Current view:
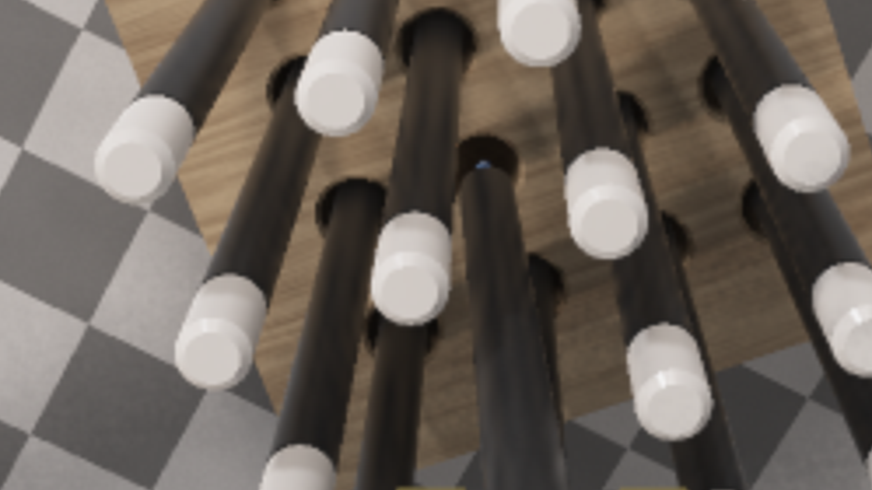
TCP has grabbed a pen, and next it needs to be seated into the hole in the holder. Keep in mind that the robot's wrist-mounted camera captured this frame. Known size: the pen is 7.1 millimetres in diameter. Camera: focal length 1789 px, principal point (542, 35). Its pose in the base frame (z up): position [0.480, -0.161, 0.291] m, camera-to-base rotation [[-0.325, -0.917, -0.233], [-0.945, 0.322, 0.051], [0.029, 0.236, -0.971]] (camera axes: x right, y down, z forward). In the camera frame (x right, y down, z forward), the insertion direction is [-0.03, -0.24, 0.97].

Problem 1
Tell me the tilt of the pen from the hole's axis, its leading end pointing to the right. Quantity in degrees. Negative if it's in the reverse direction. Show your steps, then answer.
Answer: Leading end at (483, 162)
50 mm back along its center line: (500, 290)
If it were straight, that would be at (481, 302)
The difference has a component of 18.7 px to the right
At about 9.16 px/mm, that's 18.7 / 9.16 = 2.0 mm
Its rear end leans asin(2.0 / 50) = 2° that way, so its leading end points to the left
Final answer: -2

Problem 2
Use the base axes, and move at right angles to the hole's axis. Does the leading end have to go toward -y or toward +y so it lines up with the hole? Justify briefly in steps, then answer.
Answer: Move to the right ≈ 0.0 mm, along [-0.34, -0.94, 0.00]
Move further from the camera ≈ 4.6 mm, along [-0.94, 0.34, 0.00]
y: 0.0 × -0.94 + 4.6 × 0.34 = 1.6 mm
Final answer: +y

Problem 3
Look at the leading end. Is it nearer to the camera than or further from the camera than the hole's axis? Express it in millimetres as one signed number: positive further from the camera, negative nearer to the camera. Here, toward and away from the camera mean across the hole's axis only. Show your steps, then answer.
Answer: Leading end at (483, 162), hole at (483, 172)
Gap along the axis ≈ 10.1 mm
Pushed straight in, it lands at (483, 141)
Its miss has a component of 31.1 px nearer to the camera
Scale that way ≈ 6.72 px/mm
Offset = 31.1 / 6.72 = 4.6 mm
Final answer: -4.6

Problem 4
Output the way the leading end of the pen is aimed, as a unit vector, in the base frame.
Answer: [-0.01, 0.05, -1.00]

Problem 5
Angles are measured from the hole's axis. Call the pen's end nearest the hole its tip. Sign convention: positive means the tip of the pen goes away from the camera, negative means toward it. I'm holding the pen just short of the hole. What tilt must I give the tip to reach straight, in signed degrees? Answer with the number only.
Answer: -2

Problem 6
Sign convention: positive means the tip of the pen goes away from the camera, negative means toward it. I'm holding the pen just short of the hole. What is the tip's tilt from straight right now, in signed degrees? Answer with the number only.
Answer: 2

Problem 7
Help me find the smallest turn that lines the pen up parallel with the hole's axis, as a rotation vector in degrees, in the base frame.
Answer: [-3, -1, 0]
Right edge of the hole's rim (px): (520, 172)
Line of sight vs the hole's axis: 18°
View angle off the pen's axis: 16°
